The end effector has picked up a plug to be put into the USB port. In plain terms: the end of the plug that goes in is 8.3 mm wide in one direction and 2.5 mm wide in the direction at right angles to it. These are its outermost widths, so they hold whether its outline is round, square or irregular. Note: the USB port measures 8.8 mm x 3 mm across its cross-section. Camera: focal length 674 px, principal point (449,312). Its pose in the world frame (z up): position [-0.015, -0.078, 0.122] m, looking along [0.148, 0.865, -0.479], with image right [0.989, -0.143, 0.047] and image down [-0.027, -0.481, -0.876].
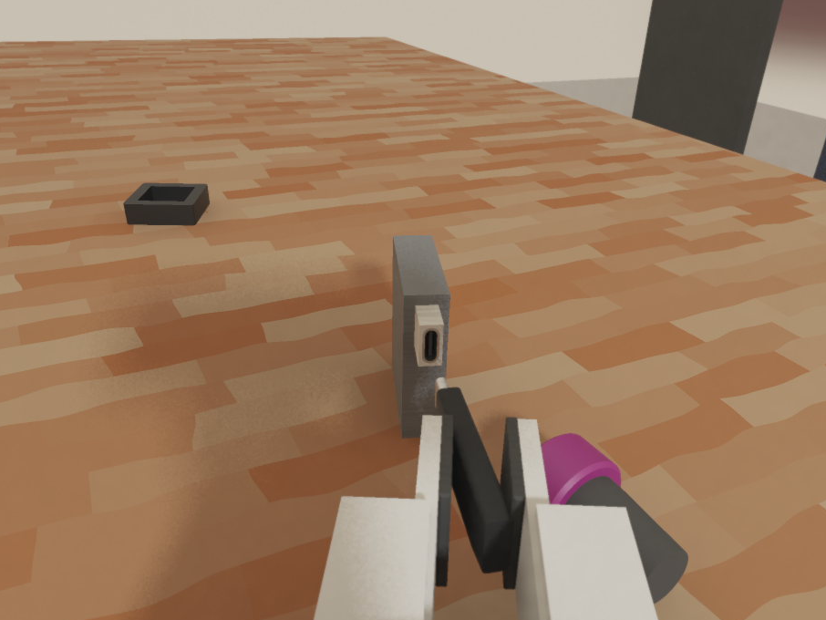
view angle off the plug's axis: 37 degrees
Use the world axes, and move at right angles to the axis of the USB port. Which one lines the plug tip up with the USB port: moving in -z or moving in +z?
+z
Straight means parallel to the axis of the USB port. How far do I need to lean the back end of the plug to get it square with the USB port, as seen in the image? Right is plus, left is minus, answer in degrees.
-4°
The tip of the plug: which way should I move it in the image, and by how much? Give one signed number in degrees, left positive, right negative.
-4°
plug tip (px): (440,392)
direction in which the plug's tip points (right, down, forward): [-0.22, -0.47, 0.85]
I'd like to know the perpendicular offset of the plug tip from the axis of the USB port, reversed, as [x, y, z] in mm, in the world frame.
[0.0, 0.0, 0.8]
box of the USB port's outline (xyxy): [424, 330, 437, 360]
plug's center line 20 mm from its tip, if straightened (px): (453,452)
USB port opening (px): (430,345)
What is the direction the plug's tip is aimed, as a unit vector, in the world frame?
[-0.08, 1.00, -0.01]
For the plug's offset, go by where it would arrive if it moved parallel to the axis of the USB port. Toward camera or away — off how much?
0.8 mm away from the camera.
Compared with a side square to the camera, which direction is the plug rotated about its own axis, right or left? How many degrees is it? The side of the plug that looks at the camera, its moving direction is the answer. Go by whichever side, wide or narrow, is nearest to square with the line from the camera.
right, 18 degrees
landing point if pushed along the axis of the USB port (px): (430,348)
